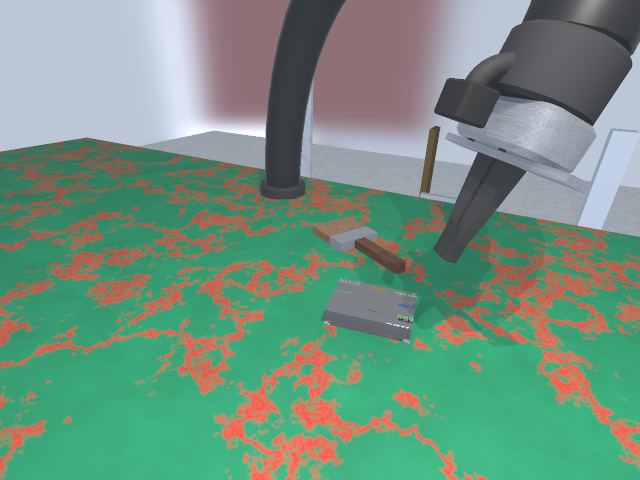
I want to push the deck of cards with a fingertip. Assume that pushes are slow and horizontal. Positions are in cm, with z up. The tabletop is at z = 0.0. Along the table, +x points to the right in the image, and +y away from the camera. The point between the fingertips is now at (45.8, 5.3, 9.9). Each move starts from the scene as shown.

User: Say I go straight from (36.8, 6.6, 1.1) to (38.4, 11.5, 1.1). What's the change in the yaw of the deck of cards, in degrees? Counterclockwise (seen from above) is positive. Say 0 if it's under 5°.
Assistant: -37

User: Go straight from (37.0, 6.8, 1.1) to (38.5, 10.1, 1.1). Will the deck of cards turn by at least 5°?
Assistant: Yes.

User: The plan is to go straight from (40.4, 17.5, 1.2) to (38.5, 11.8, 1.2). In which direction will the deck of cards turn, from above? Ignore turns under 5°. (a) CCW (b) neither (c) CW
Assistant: a

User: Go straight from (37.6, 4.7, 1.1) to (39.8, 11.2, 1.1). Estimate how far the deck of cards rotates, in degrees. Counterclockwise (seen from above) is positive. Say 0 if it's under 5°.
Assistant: -38

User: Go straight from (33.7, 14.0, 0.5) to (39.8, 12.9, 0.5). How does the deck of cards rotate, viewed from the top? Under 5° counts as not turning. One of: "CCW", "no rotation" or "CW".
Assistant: CW

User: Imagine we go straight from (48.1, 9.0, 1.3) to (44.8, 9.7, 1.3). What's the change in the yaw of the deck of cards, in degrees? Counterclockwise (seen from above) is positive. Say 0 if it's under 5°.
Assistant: 0

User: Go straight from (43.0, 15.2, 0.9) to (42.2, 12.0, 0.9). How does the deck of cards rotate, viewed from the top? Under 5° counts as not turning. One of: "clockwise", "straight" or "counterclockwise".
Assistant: straight

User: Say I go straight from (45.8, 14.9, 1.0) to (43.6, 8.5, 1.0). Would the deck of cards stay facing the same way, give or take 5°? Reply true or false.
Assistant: false

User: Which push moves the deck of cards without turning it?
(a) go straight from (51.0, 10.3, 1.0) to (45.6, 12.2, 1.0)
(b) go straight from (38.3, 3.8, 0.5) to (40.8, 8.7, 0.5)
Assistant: (b)

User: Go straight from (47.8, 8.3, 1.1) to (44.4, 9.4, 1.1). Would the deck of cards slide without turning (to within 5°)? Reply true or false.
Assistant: true

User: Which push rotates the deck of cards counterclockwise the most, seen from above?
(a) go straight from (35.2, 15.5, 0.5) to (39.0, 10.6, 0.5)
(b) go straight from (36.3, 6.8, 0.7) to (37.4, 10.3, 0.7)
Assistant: (a)
